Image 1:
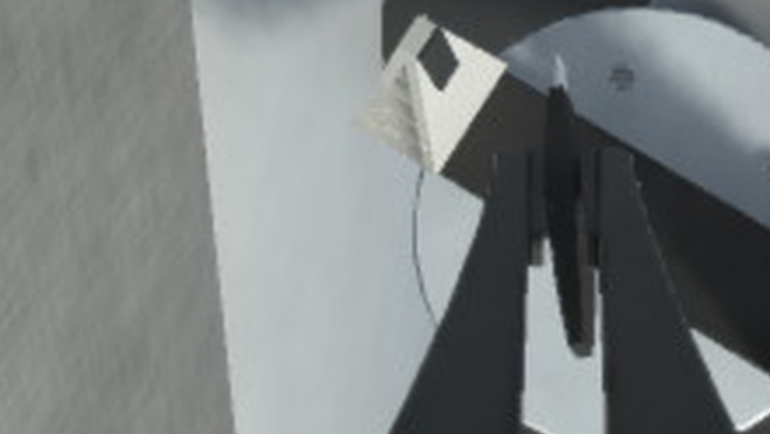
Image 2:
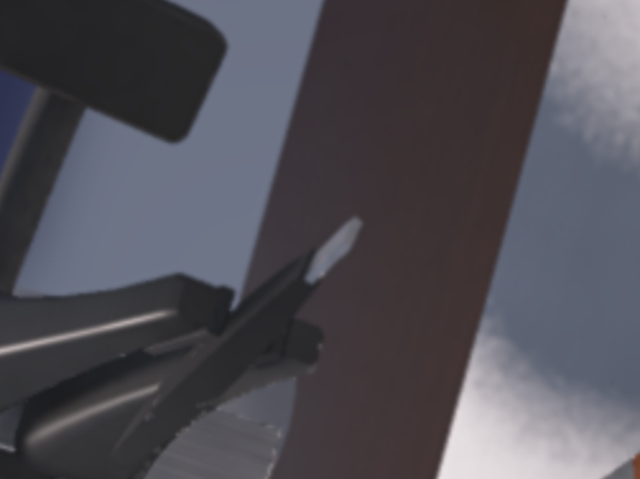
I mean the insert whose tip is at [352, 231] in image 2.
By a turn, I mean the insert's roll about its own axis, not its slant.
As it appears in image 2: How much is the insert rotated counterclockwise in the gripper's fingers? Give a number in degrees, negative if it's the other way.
-17.8
